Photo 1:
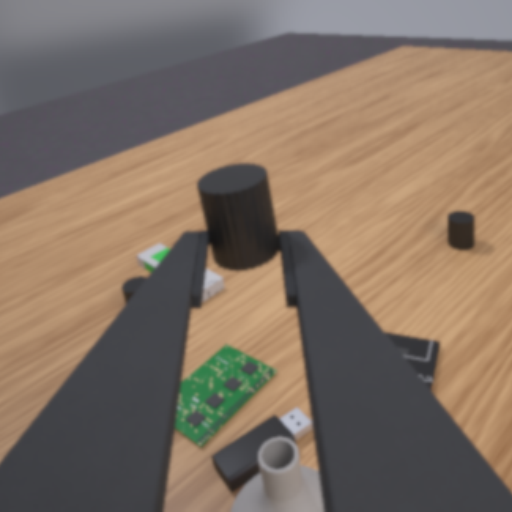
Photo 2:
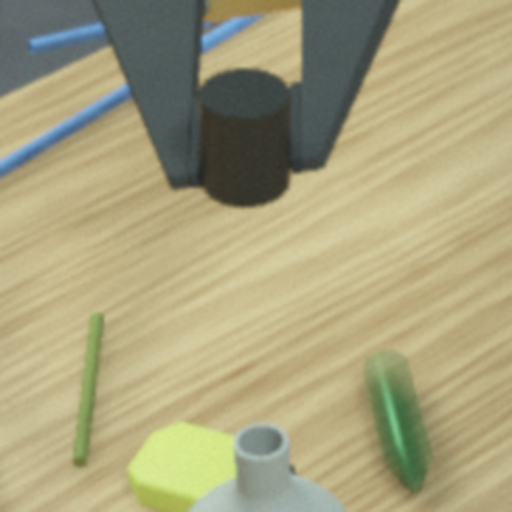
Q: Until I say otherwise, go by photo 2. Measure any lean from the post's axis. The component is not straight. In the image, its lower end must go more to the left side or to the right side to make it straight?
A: right

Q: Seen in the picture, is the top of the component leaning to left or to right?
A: right

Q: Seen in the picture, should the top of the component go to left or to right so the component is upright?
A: left
